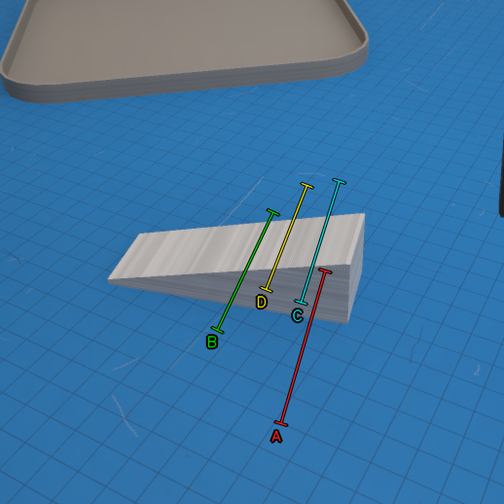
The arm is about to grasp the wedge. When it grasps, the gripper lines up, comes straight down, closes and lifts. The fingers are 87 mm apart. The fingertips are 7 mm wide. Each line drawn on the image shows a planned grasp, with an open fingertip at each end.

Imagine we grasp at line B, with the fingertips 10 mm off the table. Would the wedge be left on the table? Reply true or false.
false
